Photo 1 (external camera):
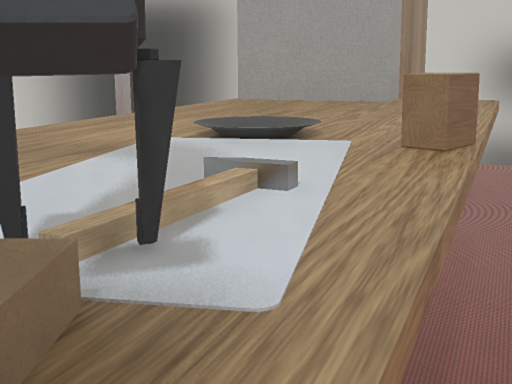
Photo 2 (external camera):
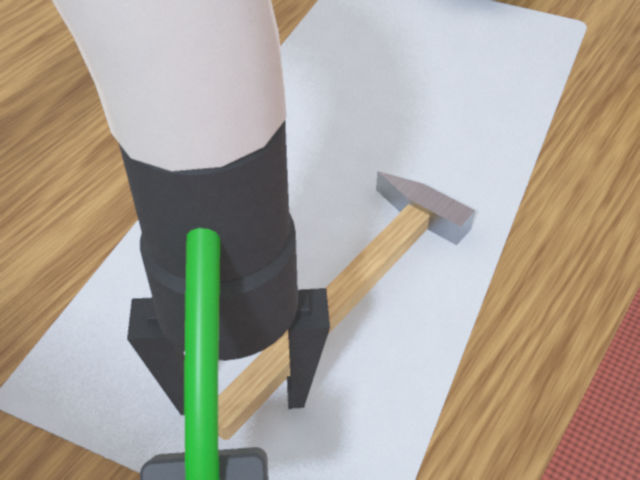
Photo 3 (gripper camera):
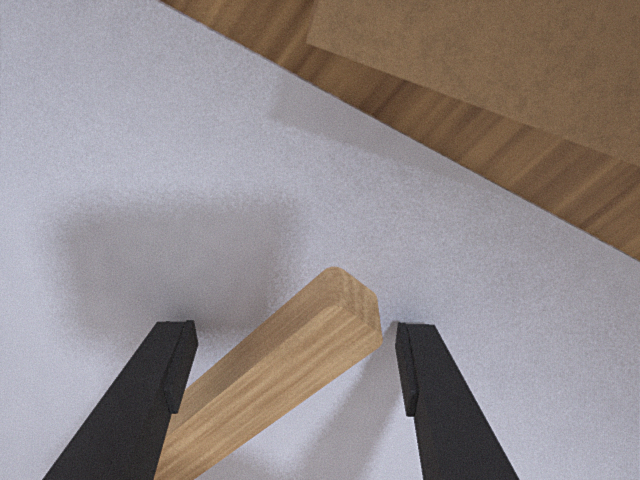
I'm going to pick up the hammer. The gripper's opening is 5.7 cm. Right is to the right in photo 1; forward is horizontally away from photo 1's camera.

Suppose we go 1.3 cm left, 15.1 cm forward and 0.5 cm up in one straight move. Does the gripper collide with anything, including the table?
Yes.
